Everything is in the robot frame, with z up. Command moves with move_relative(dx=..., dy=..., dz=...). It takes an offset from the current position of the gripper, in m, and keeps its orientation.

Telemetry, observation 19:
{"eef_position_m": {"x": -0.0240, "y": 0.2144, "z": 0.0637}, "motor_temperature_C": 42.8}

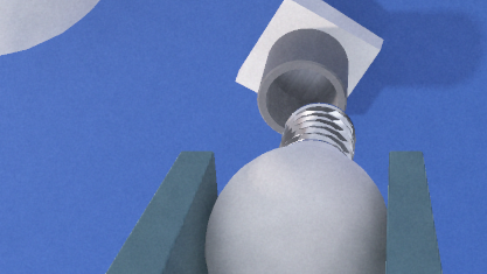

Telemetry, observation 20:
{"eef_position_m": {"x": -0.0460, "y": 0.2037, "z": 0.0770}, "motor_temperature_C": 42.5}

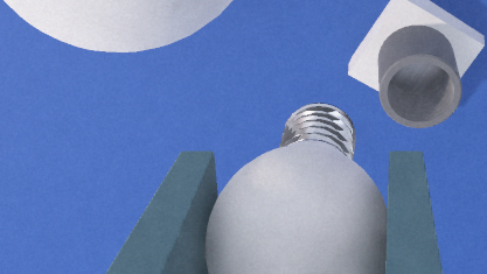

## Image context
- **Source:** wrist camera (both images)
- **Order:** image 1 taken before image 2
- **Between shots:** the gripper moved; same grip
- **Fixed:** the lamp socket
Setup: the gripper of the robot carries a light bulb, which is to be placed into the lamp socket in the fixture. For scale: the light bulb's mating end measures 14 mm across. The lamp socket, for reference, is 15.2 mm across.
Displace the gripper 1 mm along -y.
move_relative(dx=0.0000, dy=-0.0010, dz=0.0000)

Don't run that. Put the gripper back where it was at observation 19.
move_relative(dx=0.0220, dy=0.0107, dz=-0.0133)
